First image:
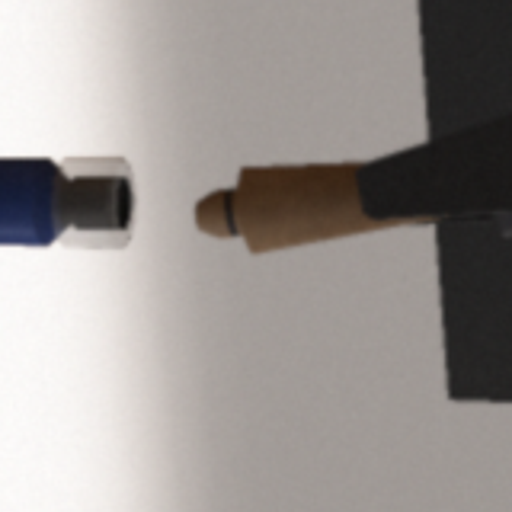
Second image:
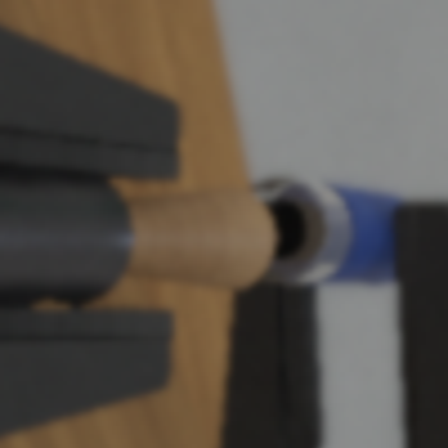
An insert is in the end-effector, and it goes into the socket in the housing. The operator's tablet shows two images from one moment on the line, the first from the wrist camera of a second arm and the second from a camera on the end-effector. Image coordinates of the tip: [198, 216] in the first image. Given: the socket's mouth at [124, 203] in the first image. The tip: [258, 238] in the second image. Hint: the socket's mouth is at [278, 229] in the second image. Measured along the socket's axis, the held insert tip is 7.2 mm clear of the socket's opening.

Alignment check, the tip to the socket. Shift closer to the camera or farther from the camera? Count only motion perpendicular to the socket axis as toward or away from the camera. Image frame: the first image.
Farther
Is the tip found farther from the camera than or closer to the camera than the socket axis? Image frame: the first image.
Closer
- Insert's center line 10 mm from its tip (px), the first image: [309, 203]
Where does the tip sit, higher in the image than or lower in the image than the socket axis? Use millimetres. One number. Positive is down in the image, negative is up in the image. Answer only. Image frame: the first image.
+1
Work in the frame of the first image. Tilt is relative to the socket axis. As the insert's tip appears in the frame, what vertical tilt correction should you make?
Tip tilted up
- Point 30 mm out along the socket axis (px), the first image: [466, 210]
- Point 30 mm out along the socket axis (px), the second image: [124, 215]
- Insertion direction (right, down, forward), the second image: [0.41, 0.03, 0.91]
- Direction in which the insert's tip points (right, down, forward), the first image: [-0.90, 0.12, 0.42]
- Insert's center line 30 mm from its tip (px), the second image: [37, 236]
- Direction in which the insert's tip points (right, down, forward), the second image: [0.53, 0.01, 0.85]
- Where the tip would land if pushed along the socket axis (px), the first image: [121, 214]
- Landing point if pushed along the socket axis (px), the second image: [290, 241]
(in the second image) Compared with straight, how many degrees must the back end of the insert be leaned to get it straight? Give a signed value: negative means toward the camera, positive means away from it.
-8°
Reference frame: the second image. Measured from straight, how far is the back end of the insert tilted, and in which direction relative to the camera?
8°, away from the camera
